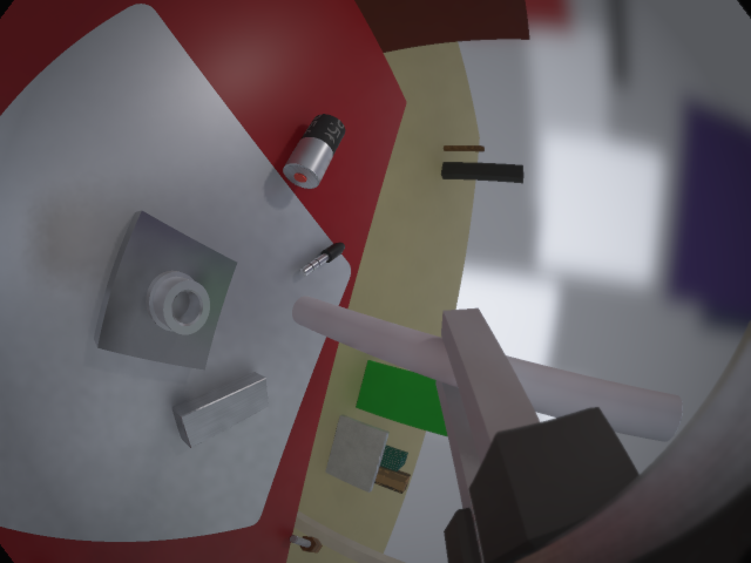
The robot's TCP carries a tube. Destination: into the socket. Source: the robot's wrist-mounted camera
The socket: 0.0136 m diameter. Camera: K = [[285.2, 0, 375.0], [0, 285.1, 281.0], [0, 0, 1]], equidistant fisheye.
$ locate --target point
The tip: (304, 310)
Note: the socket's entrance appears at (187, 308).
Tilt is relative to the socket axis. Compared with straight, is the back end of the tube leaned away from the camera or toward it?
Toward the camera
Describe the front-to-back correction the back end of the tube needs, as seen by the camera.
Leaning away from the camera
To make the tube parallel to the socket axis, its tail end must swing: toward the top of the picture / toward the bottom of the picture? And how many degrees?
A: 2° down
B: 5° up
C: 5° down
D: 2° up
B
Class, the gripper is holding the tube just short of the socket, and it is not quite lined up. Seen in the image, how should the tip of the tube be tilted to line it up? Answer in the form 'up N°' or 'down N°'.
down 5°
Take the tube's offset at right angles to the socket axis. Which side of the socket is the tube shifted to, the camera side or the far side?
The far side, 36.3 mm.
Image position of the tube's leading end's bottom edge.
(298, 324)
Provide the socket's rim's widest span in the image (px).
33
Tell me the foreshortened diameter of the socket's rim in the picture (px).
28
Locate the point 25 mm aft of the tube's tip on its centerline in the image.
(346, 326)
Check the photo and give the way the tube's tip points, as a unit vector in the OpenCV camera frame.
[-0.79, -0.17, 0.59]
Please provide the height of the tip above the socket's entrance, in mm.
31.3
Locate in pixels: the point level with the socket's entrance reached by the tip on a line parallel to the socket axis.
(257, 298)
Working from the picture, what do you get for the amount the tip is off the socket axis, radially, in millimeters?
39.2
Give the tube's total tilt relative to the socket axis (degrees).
10
